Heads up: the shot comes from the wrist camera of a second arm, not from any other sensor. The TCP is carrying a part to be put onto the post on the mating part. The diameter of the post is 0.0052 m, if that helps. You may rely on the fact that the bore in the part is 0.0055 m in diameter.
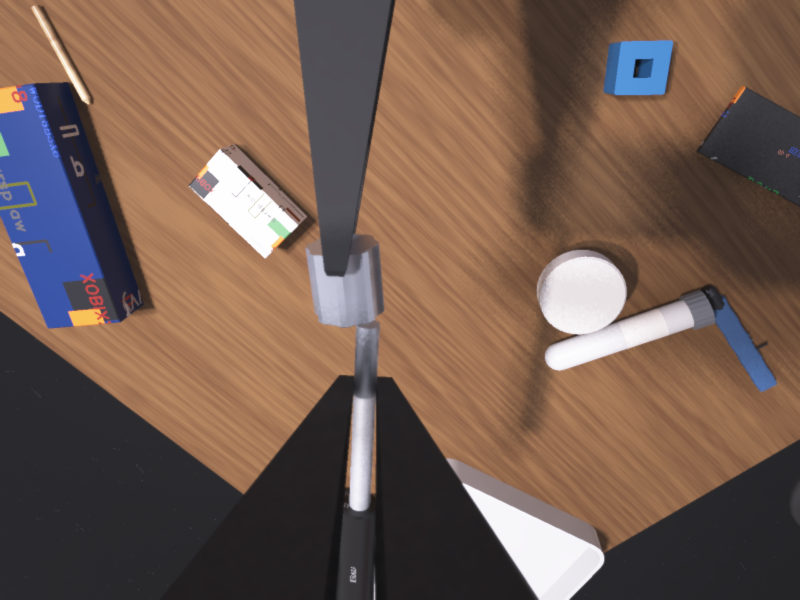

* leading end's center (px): x=350, y=312
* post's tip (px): x=368, y=323
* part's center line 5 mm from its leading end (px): x=347, y=290
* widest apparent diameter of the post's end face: 24 px
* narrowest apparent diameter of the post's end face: 10 px
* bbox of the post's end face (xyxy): [356, 318, 379, 328]
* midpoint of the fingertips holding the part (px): x=338, y=269
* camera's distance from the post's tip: 11.6 cm
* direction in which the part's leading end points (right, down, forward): [0.06, 0.91, 0.42]
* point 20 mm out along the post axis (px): x=372, y=233
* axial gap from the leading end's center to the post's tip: 2.6 mm
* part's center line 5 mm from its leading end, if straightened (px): x=350, y=290
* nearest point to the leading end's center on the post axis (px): x=368, y=312
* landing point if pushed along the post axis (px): x=349, y=323

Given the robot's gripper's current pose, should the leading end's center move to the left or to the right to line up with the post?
right

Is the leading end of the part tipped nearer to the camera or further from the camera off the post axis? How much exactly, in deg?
further, 3°

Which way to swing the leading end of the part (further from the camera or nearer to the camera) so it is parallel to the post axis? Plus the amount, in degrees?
nearer, 3°

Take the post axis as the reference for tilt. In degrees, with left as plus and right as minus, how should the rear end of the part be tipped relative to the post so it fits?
-7°

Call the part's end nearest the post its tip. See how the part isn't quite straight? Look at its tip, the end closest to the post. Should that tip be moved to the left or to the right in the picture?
Left
